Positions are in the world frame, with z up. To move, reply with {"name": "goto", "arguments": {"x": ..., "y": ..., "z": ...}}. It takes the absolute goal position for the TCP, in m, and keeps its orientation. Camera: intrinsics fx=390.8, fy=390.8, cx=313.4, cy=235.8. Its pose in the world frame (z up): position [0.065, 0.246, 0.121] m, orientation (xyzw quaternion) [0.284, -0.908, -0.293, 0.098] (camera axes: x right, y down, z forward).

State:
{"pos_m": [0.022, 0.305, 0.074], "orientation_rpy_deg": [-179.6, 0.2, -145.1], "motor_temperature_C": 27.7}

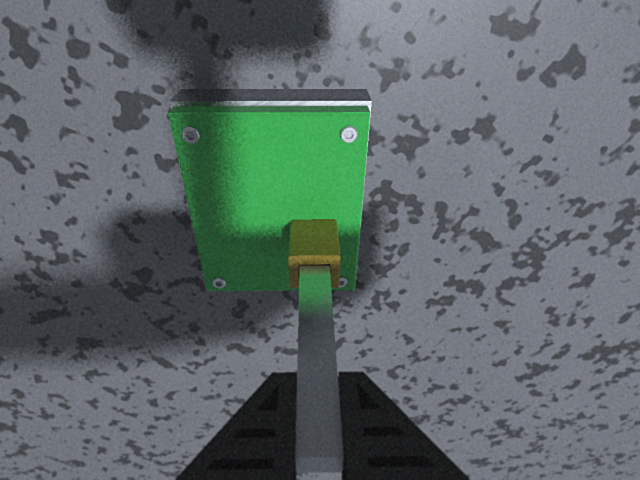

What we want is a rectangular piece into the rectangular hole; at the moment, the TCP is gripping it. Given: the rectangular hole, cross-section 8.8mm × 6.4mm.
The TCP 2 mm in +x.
{"name": "goto", "arguments": {"x": 0.024, "y": 0.305, "z": 0.074}}
